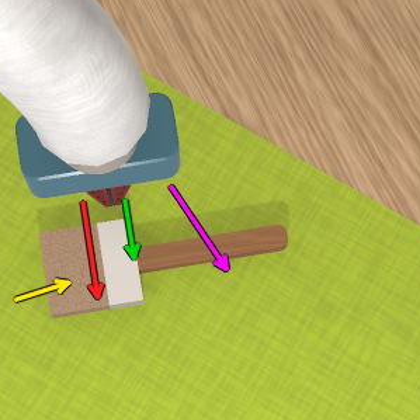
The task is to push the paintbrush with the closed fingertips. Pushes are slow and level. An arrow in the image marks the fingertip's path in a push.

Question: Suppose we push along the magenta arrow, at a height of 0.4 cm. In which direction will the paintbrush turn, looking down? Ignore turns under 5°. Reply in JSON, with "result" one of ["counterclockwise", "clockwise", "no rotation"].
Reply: {"result": "clockwise"}
